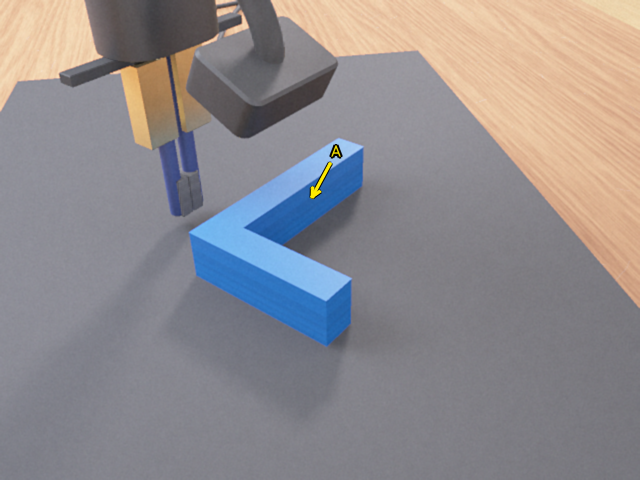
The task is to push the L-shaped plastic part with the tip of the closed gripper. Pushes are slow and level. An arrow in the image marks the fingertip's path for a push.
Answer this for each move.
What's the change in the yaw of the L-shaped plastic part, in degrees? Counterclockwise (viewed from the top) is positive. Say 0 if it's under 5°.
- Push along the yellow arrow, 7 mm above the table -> -10
